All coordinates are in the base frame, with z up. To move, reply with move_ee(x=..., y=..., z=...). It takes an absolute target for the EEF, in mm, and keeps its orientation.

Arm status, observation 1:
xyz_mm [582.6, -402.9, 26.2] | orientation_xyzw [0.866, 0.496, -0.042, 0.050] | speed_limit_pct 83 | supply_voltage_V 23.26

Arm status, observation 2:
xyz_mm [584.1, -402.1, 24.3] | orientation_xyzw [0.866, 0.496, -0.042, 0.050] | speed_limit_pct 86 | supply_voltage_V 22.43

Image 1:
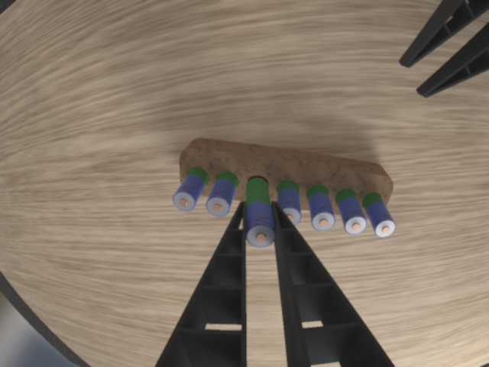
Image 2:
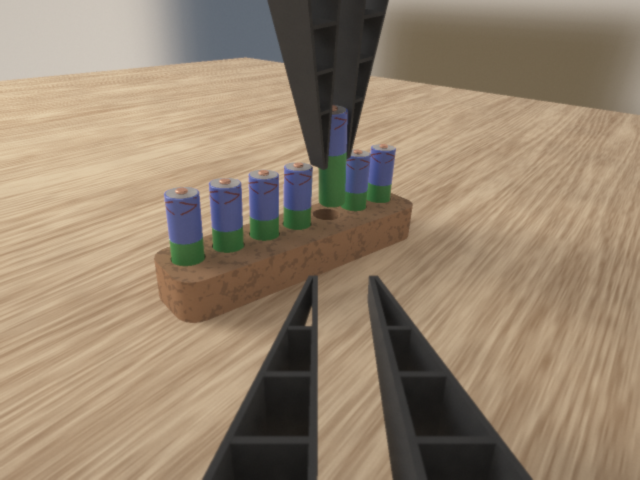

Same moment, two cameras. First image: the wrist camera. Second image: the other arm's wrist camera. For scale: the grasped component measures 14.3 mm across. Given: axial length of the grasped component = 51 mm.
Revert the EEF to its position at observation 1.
move_ee(x=582.6, y=-402.9, z=26.2)

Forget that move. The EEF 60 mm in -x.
move_ee(x=524.1, y=-402.1, z=24.3)
